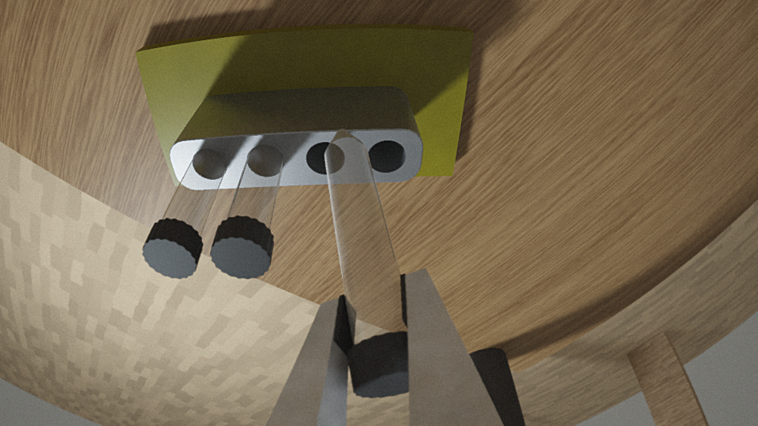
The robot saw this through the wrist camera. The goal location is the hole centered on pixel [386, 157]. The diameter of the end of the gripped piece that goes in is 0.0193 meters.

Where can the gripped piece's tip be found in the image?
[341, 132]

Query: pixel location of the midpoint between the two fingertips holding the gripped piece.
[377, 293]

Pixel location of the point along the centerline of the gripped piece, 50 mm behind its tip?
[356, 206]

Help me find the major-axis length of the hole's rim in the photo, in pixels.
39 px

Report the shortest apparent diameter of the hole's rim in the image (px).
32 px

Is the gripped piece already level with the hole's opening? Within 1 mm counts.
yes

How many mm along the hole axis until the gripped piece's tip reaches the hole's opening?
1 mm

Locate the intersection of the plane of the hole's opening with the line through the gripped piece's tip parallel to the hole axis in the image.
[341, 132]

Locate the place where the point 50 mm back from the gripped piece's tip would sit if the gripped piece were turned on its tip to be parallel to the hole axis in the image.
[341, 197]

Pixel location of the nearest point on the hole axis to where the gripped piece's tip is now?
[386, 157]

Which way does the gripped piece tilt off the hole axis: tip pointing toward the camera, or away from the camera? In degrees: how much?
toward, 6 degrees

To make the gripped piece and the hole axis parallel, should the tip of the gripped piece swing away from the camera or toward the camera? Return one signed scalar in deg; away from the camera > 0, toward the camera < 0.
6

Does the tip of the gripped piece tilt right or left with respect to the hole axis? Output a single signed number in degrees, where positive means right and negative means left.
-6

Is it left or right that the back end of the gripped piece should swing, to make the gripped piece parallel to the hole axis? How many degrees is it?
left, 6 degrees

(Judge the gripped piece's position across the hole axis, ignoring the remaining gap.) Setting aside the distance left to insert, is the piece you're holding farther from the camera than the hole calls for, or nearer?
Nearer
